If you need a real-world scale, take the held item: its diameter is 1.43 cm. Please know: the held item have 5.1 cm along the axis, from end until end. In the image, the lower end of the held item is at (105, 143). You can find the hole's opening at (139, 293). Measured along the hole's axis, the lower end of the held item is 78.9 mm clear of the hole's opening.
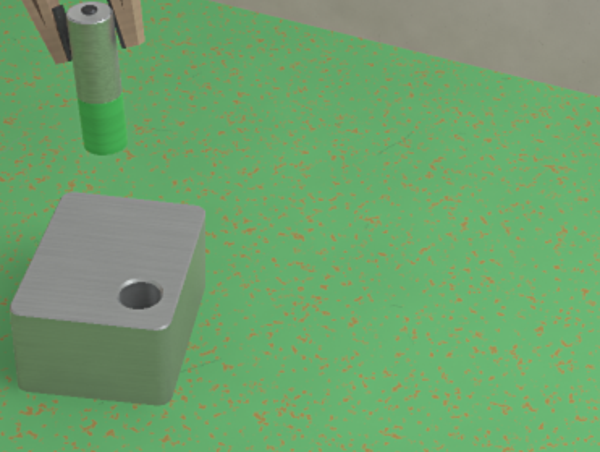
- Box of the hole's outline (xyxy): [118, 279, 160, 307]
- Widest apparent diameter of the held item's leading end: 44 px
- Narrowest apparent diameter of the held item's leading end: 24 px
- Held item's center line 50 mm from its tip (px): (89, 11)
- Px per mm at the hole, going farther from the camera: 1.8
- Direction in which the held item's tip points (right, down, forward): [-0.05, 0.83, 0.56]
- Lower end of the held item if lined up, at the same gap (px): (133, 120)
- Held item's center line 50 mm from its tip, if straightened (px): (99, 12)
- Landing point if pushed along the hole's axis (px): (114, 319)
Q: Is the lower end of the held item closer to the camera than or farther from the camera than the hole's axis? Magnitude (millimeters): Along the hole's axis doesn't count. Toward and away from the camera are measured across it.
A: Closer, 13.4 mm
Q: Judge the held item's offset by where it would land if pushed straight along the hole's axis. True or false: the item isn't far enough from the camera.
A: True
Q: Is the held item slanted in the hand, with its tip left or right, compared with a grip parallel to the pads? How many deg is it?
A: Left, 17 degrees
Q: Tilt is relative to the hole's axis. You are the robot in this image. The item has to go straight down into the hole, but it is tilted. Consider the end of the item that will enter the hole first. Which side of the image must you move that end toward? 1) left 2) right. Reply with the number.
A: 1
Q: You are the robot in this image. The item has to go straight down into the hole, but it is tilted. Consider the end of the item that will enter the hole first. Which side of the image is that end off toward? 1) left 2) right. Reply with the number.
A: 2
